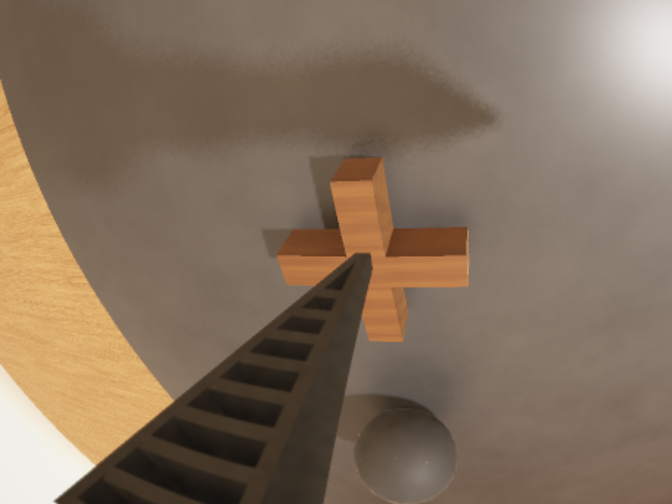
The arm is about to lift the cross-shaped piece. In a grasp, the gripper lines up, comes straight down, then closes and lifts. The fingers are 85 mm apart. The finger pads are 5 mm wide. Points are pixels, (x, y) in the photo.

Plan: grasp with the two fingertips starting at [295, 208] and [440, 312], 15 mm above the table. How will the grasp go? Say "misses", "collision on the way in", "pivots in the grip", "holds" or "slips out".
holds
